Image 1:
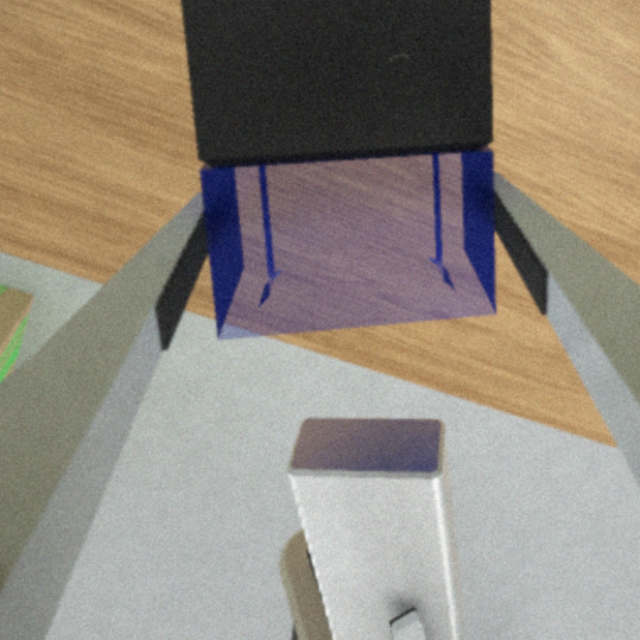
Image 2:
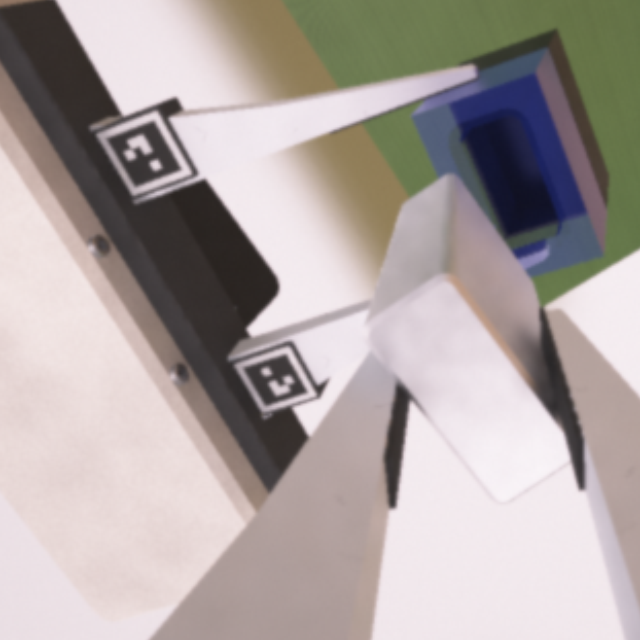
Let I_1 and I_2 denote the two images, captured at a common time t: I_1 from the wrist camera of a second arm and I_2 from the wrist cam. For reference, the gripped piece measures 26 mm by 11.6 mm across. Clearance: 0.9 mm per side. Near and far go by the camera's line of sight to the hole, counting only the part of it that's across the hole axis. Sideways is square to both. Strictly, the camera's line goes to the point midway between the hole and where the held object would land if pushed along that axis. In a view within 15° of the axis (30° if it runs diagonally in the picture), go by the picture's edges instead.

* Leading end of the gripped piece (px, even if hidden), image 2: [468, 247]
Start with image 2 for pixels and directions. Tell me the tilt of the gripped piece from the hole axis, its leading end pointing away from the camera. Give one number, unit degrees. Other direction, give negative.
13
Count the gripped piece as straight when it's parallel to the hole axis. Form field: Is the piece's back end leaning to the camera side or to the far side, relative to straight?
The back end leans 13° to the camera side.
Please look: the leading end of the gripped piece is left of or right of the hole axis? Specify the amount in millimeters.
Left, 2.9 mm
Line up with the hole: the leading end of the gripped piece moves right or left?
Right
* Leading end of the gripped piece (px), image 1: [367, 443]
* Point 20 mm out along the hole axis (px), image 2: [495, 226]
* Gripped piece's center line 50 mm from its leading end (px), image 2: [474, 364]
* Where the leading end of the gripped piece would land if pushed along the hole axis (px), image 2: [492, 193]
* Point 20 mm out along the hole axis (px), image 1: [364, 395]
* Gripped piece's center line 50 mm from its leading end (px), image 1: [398, 611]
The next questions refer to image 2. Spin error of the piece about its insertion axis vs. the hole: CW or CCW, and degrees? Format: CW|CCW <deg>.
CCW 13
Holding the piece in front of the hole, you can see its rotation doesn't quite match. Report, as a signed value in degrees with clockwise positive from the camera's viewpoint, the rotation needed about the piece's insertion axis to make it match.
+13 degrees
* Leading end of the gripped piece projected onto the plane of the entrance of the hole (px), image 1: [358, 299]
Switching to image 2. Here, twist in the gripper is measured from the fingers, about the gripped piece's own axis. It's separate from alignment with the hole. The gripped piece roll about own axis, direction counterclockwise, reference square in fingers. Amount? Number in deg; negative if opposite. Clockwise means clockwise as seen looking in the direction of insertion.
31
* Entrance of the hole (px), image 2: [510, 188]
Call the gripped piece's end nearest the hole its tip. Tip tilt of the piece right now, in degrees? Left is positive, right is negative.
+7°
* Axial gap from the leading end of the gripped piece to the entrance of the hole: 26.6 mm
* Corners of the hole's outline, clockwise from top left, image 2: [453, 135], [516, 114], [564, 237], [504, 255]
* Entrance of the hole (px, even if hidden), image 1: [357, 288]
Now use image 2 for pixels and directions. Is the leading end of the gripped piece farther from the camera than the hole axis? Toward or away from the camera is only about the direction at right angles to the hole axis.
Yes
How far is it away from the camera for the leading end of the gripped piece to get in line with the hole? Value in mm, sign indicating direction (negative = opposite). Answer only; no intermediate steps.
-2.7
